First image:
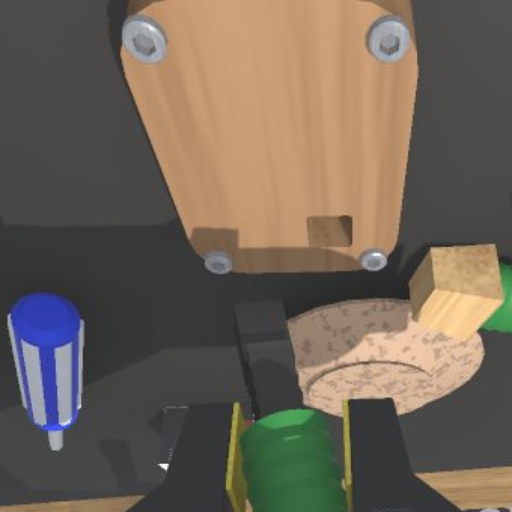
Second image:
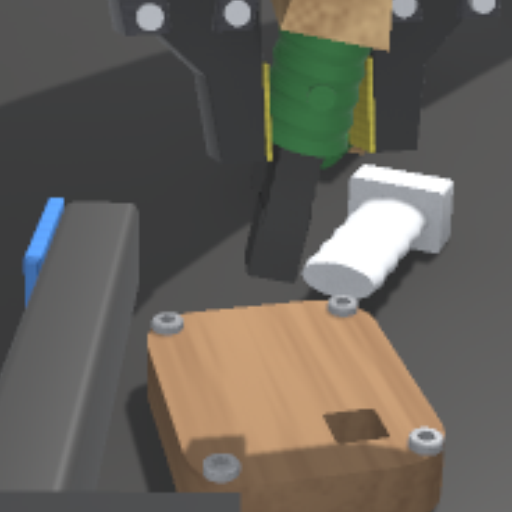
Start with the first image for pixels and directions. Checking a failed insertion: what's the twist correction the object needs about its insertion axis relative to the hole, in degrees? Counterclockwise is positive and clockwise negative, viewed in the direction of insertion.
10°
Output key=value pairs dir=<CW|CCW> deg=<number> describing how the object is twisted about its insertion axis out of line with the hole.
dir=CW deg=10
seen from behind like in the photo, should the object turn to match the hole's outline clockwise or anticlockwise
anticlockwise
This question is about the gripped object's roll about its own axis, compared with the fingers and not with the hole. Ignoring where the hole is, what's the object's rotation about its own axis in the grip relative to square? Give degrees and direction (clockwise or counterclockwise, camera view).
10° clockwise
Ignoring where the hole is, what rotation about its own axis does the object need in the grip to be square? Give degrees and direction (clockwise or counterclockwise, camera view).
10° counterclockwise
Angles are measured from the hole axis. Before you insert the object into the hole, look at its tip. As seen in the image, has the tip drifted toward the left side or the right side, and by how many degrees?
The left side, 12 degrees
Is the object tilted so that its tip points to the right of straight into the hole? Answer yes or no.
no
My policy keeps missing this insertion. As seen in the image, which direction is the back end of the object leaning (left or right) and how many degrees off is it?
Right, 12 degrees
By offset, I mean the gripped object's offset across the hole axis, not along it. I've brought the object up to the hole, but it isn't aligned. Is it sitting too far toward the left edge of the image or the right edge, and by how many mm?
The left edge, 16 mm
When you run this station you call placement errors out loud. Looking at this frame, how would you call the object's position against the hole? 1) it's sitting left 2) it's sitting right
1
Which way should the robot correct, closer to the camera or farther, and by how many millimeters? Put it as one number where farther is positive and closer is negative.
+9 mm
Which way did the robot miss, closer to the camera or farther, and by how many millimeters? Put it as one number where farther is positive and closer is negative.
-9 mm
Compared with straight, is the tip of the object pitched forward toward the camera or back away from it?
The tip is pitched back away from the camera.
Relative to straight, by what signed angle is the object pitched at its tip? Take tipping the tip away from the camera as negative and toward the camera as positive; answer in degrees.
-2°
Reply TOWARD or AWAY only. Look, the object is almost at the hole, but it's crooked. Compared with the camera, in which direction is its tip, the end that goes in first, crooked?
AWAY
